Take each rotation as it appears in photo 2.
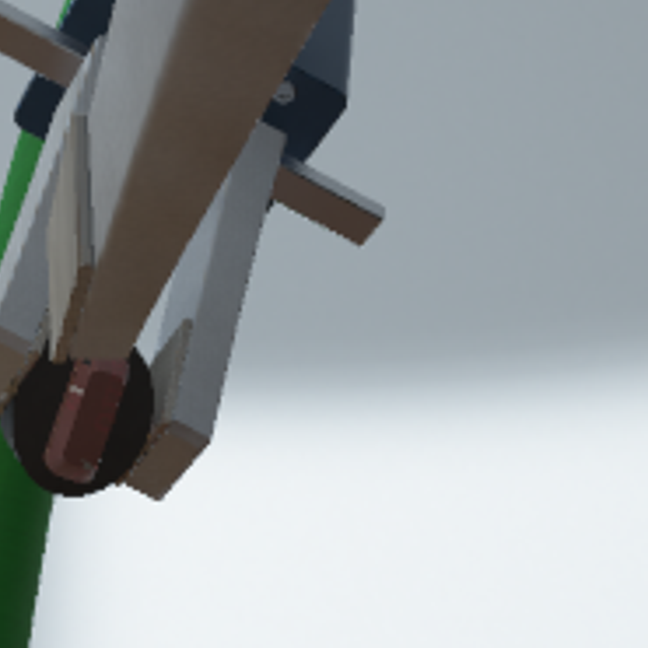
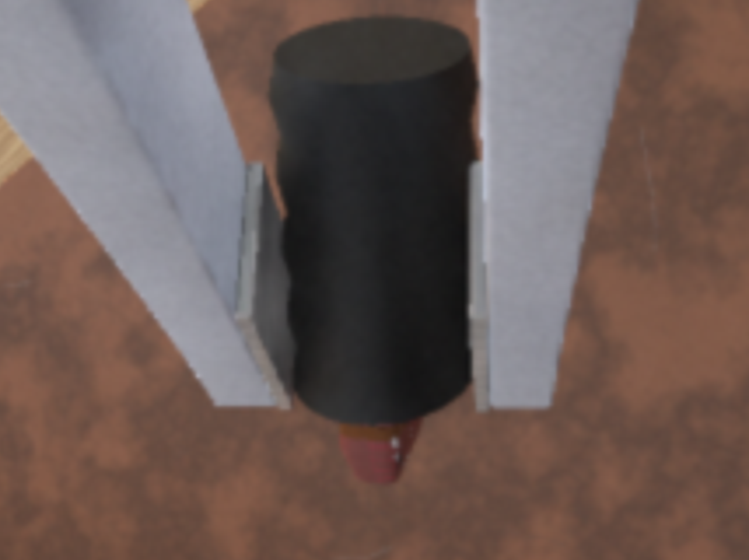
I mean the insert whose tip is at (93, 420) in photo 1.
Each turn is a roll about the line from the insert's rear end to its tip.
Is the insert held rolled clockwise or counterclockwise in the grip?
clockwise
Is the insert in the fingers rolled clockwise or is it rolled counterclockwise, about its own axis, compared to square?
clockwise
